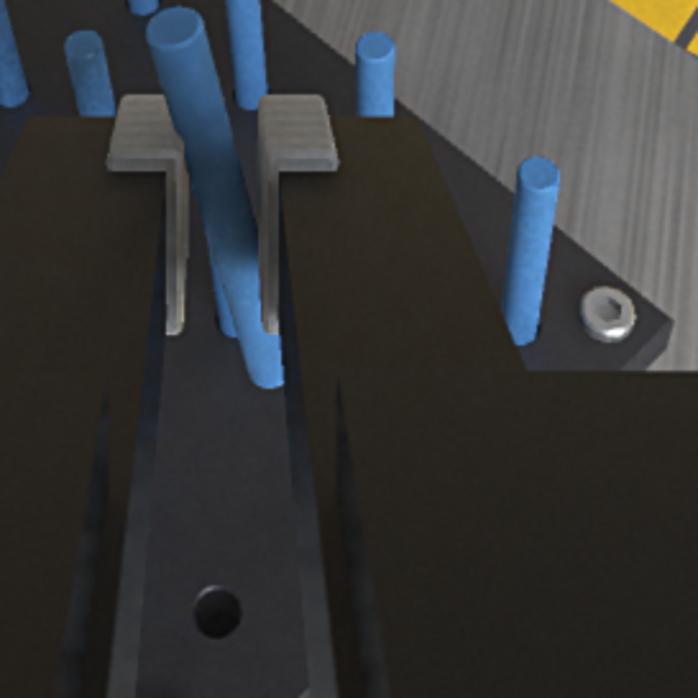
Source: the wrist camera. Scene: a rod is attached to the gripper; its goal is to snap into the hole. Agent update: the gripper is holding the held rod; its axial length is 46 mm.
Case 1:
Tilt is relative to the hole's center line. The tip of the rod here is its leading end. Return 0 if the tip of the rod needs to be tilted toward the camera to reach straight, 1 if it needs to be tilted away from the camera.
1

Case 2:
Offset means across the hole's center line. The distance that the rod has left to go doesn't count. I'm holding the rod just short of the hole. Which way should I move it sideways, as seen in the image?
Left.

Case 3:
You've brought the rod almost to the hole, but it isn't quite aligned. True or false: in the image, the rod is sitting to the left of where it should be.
False

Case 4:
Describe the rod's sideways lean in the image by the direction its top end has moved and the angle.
Left, 5°

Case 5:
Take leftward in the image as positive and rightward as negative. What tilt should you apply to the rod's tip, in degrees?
5°

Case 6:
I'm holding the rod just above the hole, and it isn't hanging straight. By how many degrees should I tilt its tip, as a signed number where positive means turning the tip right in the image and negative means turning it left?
-5°

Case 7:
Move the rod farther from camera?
No

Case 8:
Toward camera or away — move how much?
10.2 mm toward the camera.
